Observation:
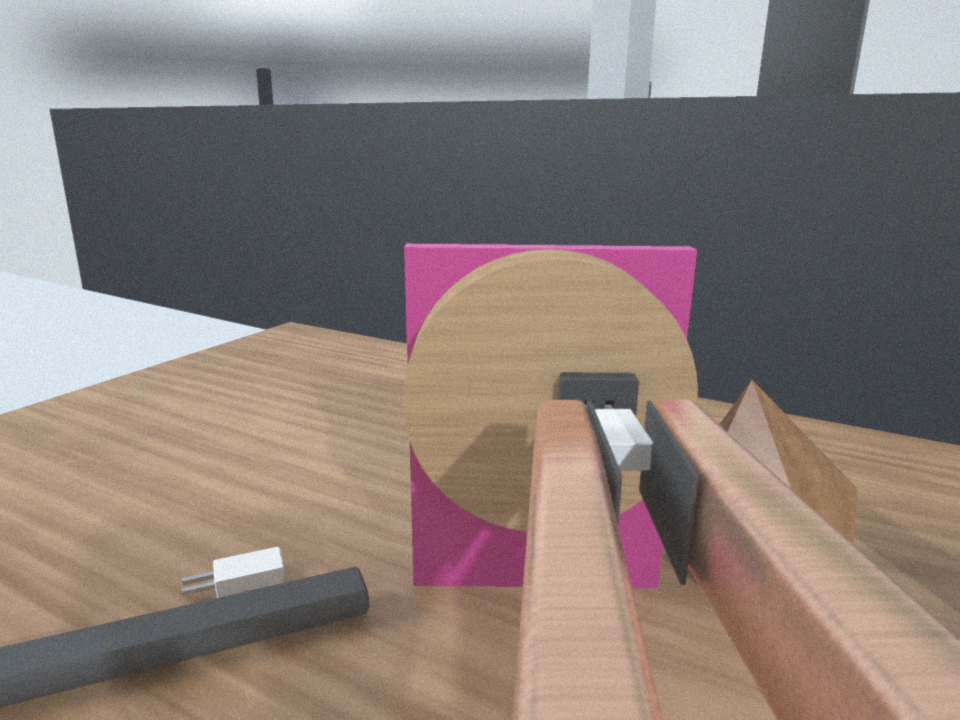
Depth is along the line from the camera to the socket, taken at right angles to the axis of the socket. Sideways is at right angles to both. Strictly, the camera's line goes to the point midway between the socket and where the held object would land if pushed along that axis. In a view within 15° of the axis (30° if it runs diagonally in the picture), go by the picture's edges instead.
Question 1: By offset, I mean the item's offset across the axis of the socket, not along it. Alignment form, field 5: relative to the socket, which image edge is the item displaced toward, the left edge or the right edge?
Left edge

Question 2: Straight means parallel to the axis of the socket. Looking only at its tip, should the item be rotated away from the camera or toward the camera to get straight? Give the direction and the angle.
Toward the camera, 2°

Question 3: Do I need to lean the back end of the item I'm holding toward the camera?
No.

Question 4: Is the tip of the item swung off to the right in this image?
No.

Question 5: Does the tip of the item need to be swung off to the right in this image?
Yes.

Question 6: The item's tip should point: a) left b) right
b
